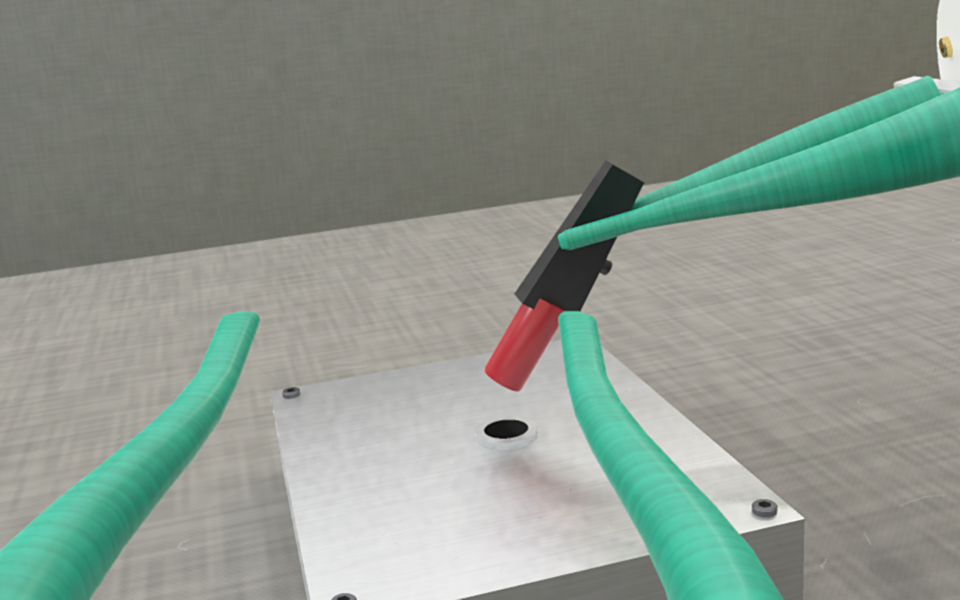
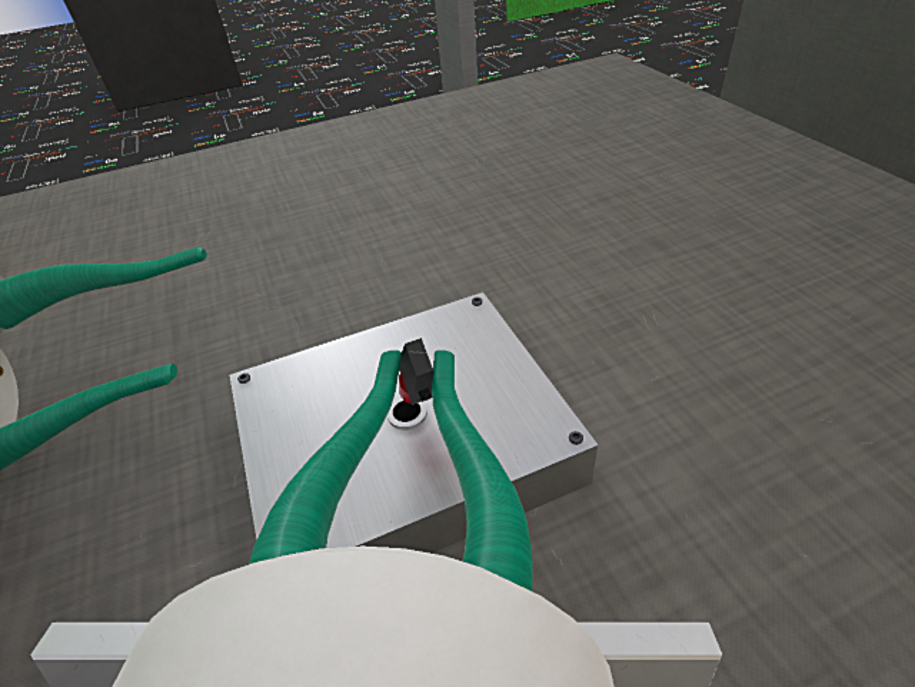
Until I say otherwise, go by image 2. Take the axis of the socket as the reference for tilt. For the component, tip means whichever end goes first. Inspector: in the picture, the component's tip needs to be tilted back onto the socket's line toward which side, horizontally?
Right

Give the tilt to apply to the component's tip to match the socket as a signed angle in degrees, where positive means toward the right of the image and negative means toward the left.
+3°

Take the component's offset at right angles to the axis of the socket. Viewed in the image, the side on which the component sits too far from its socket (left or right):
Right

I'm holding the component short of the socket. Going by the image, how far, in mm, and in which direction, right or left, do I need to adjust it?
3.9 mm, left

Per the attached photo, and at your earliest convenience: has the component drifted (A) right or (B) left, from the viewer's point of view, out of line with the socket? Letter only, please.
A

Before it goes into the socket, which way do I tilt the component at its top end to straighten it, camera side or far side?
Far side

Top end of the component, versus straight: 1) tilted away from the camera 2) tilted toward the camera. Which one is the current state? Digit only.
2
